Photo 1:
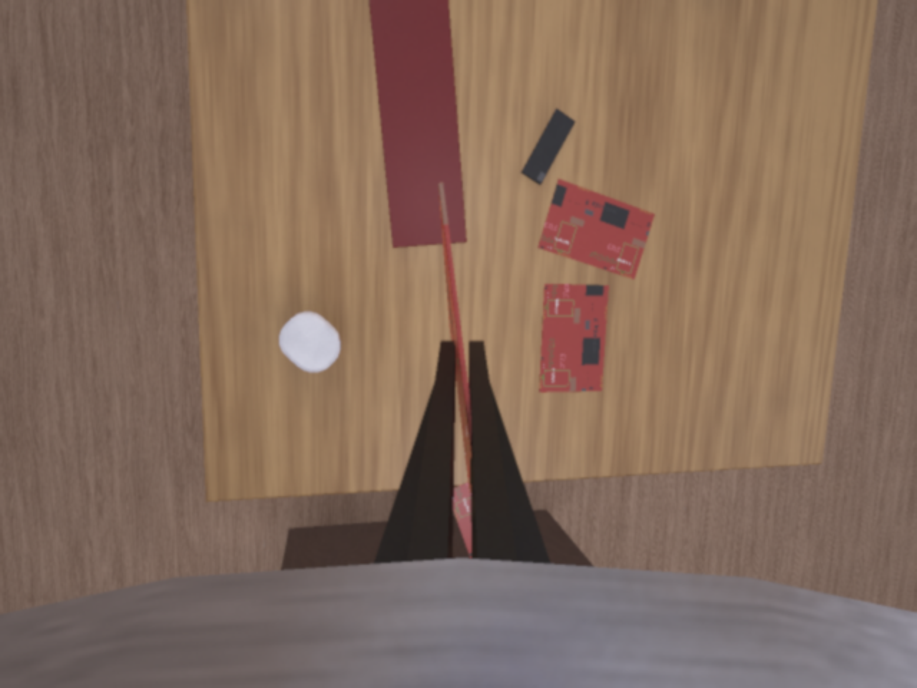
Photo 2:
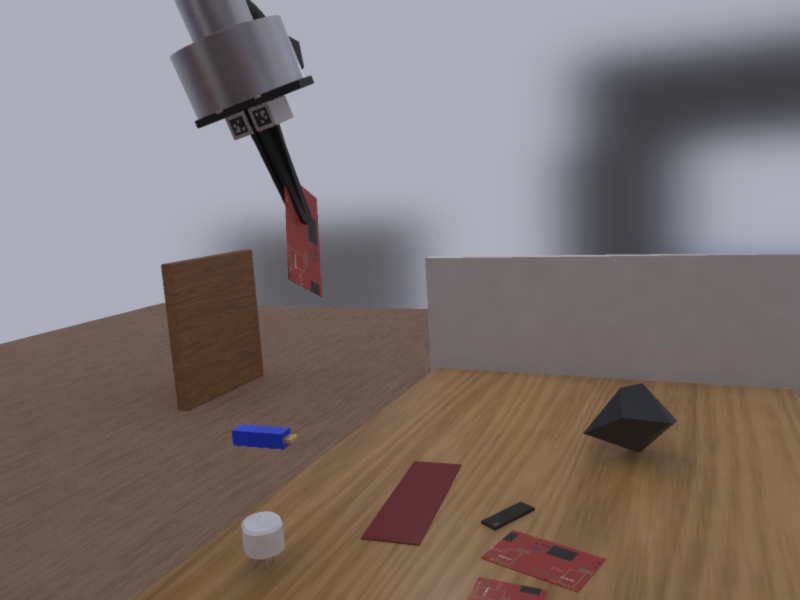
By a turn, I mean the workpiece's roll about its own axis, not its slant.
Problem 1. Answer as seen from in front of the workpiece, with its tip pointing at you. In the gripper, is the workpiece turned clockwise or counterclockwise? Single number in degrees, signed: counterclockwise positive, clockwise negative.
-7
